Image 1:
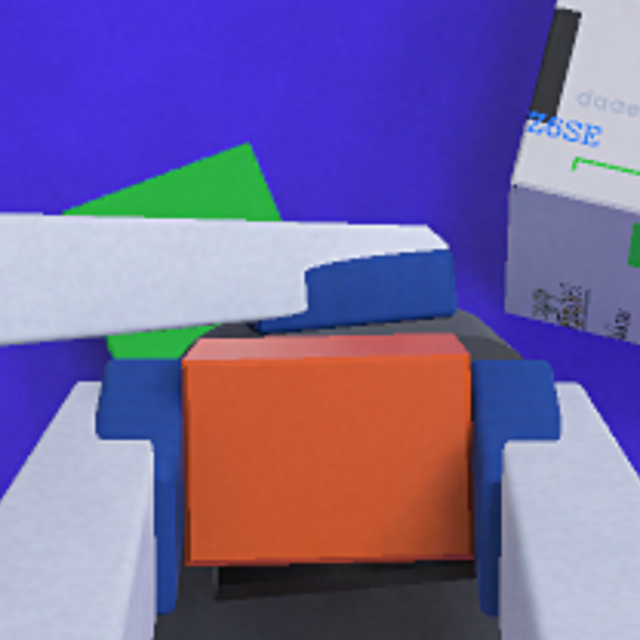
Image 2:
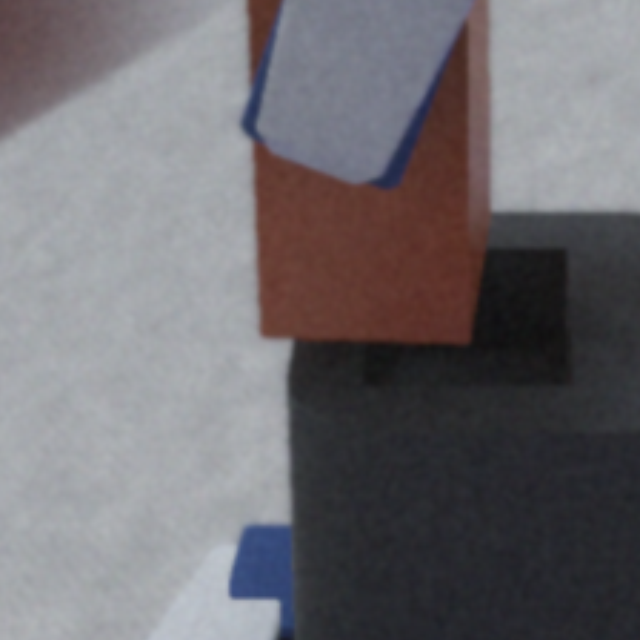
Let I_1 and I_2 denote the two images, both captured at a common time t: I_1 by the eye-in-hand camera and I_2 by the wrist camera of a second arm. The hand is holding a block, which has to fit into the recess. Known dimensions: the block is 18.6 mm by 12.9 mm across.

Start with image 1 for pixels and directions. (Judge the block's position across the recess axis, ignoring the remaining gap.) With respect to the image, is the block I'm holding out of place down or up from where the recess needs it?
up
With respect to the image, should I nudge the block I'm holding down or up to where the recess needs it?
down
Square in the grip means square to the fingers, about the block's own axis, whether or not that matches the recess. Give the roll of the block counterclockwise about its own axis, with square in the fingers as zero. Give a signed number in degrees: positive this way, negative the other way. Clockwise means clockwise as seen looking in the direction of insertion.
2
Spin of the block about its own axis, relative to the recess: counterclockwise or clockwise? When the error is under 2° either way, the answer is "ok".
clockwise
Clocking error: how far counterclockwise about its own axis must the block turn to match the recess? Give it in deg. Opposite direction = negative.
3
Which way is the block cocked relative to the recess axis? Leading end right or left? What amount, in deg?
0°
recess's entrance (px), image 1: [339, 492]
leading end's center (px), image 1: [328, 425]
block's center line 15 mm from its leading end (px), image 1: [328, 446]
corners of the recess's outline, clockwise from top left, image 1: [200, 407], [463, 385], [481, 578], [214, 602]
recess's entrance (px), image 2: [462, 312]
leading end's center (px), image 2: [381, 278]
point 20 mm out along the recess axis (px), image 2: [460, 22]
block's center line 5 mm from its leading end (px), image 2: [380, 207]
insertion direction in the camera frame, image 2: [0.00, 0.95, 0.33]
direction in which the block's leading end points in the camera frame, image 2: [0.00, 0.95, 0.33]
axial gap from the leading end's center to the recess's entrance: 2.7 mm
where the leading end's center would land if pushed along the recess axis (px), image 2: [382, 315]
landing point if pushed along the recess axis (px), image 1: [328, 422]
